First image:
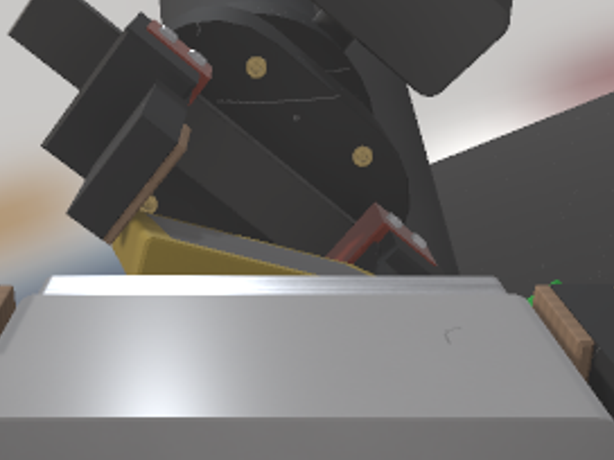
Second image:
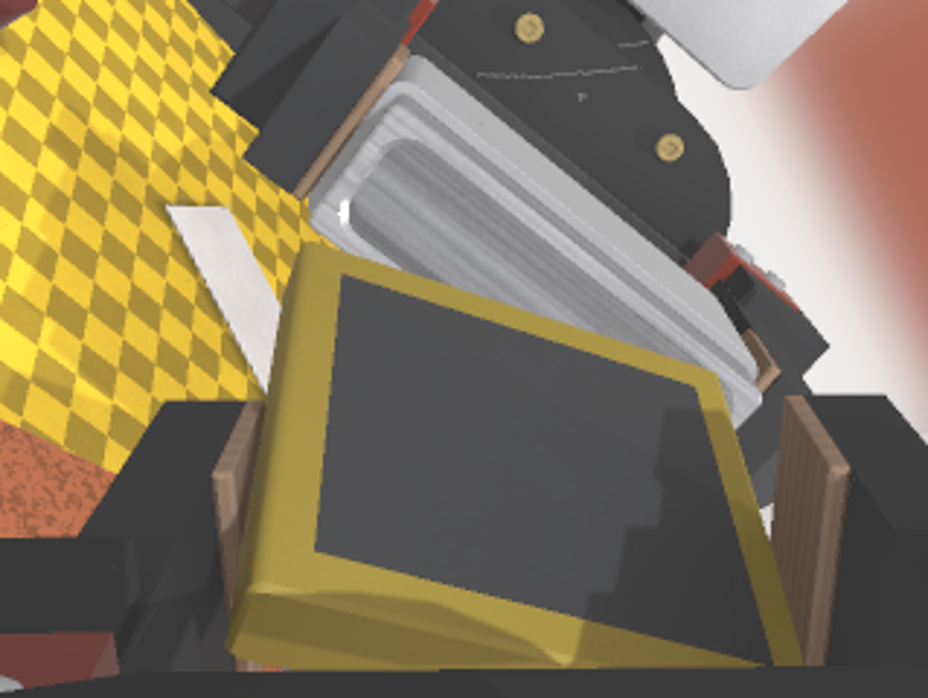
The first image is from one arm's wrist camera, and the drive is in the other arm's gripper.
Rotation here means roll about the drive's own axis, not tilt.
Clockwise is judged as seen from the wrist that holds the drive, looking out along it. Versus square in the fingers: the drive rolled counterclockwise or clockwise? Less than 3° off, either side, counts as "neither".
Clockwise

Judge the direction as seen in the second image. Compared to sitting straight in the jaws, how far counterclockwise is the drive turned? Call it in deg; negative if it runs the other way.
-23

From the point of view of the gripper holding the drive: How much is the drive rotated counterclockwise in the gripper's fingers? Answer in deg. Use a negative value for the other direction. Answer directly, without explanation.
-23
